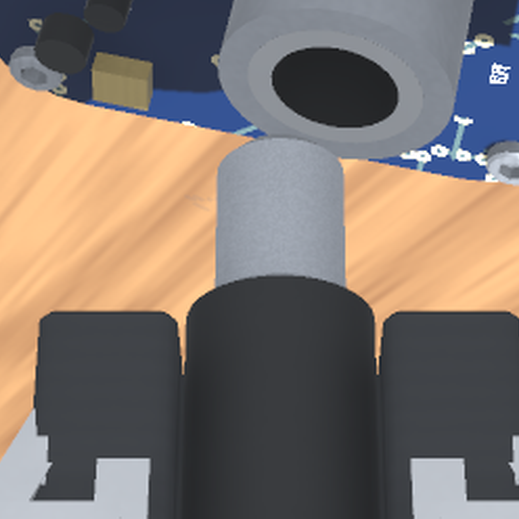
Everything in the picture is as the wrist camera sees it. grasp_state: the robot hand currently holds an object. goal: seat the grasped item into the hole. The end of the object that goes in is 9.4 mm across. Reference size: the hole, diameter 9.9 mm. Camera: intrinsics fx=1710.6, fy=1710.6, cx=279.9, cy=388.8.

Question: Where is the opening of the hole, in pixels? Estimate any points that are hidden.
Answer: x=335, y=88
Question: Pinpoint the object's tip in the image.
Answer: x=280, y=159
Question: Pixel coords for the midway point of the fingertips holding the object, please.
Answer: x=280, y=366
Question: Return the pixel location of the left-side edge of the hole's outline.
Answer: x=271, y=73
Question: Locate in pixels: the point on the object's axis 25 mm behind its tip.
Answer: x=280, y=464
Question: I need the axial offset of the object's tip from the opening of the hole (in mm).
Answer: 7.2 mm
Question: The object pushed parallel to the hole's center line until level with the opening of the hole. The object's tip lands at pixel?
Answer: x=298, y=82
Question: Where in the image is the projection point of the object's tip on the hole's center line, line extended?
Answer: x=317, y=165
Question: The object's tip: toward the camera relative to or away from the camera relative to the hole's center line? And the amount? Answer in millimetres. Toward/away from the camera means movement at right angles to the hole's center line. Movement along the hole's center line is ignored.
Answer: Away, 0.4 mm
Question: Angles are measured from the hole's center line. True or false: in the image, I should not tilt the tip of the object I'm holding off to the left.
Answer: True
